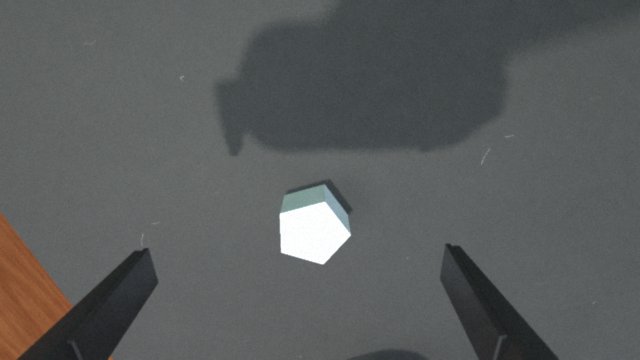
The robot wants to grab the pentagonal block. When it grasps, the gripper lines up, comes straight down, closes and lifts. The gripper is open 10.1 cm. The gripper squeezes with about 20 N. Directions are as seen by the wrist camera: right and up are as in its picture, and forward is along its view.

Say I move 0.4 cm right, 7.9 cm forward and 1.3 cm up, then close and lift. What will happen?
It's held firmly, and lifts cleanly.

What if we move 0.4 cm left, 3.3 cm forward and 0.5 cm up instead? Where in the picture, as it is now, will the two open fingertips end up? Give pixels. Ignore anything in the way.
(181, 235) and (404, 232)
